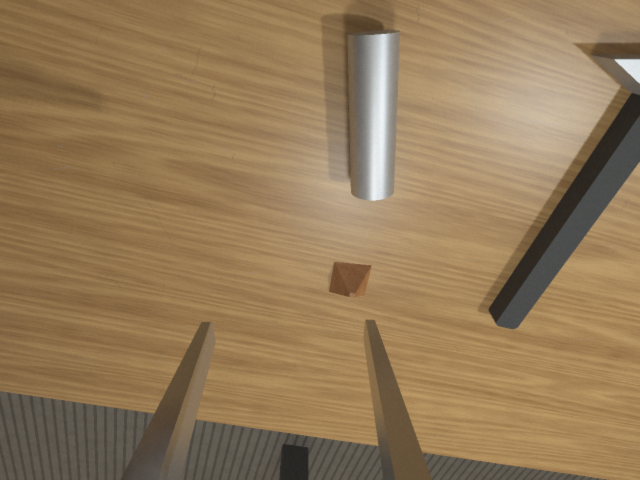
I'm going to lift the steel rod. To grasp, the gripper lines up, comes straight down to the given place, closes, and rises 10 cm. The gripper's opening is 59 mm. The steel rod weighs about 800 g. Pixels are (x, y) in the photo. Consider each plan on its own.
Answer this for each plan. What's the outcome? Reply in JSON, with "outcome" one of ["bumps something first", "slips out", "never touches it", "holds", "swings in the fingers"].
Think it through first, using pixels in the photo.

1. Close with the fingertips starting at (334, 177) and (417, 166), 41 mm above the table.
Way in: clear.
Between the pads: nothing. They close 7 mm short of it.
Answer: {"outcome": "never touches it"}

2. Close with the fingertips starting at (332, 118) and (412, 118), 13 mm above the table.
Way in: clear.
The fingers overlap it by 21 mm from their tips.
Width at the pads: 34 mm
Once gripped, the pads press on it head-on.
Weight: about 800 g
Center of mass: (372, 119), 0 mm horizontally from the middle of where it's gripped
The pads can hold that.
Answer: {"outcome": "holds"}

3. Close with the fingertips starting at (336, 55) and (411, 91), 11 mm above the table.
Way in: clear.
The fingers overlap it by 23 mm from their tips.
Width at the pads: 43 mm
Once gripped, the pads press on it about 25° from head-on.
Weight: about 800 g
Center of mass: (372, 119), 31 mm horizontally from the middle of where it's gripped
That's more twist than the pads can resist.
Answer: {"outcome": "swings in the fingers"}
